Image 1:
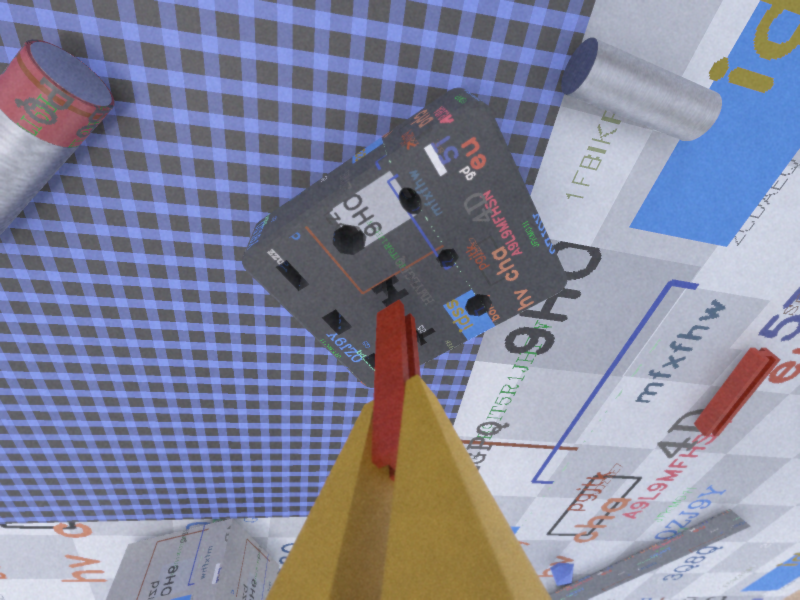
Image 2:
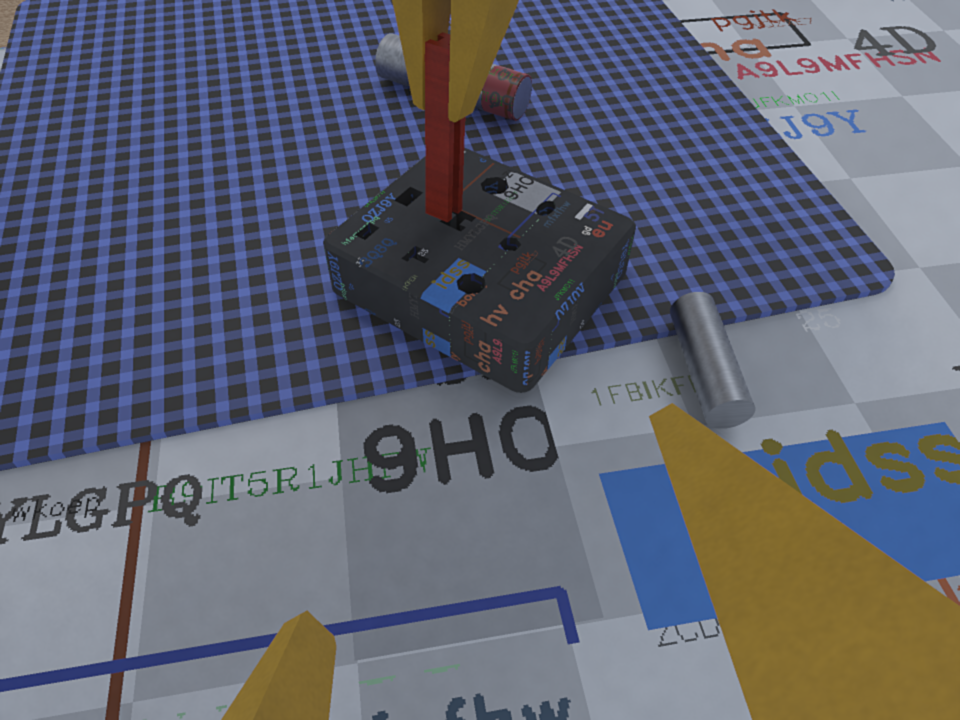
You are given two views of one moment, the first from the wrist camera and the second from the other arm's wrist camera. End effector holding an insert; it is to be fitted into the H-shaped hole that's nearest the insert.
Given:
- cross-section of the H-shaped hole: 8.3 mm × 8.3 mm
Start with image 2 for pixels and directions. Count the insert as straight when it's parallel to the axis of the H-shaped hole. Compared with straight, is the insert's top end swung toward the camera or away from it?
The top end is swung away from the camera.
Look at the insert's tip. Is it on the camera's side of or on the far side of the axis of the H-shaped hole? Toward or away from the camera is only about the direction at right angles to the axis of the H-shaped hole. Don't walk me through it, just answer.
Camera's side
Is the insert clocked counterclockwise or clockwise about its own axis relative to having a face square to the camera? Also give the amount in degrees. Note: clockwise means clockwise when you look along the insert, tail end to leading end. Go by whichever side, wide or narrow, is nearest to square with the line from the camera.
Clockwise, 34°
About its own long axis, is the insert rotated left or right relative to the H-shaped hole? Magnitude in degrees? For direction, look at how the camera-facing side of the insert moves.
Right, 2°
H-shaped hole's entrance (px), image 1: (390,291)
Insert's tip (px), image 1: (395,315)
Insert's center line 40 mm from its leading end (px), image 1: (399,417)
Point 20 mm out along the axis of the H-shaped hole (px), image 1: (396,333)
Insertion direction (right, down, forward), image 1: [-0.10, -0.57, 0.82]
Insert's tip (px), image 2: (444,211)
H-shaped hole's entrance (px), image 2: (457,219)
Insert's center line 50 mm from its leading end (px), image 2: (446,49)
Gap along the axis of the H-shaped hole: 6 mm
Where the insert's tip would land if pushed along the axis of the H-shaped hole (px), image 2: (444,225)
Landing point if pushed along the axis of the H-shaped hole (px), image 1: (394,304)
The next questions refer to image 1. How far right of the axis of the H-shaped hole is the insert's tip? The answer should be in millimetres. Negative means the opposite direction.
0
